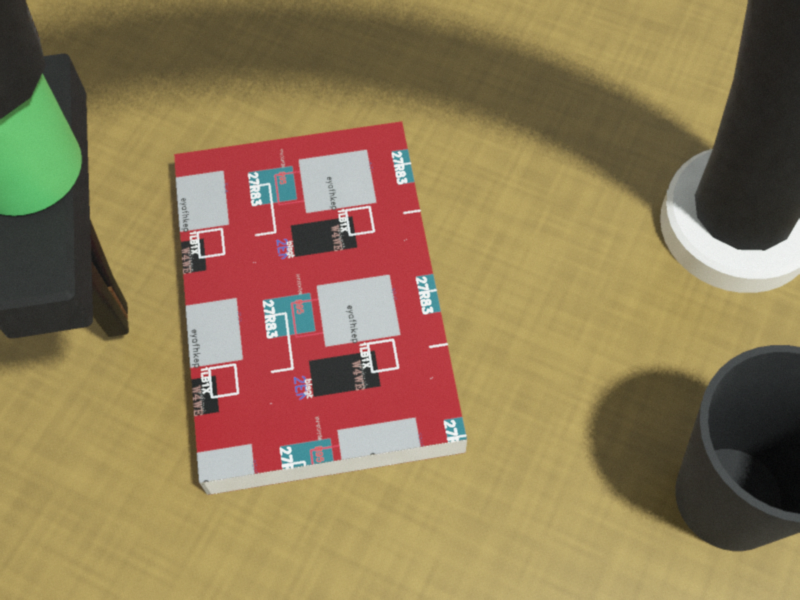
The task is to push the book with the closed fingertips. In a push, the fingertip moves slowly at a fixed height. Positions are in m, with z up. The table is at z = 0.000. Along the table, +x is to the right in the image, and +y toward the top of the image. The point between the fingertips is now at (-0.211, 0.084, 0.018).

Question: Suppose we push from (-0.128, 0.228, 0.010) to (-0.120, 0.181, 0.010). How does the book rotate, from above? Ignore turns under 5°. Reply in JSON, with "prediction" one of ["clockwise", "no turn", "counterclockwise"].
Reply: {"prediction": "no turn"}
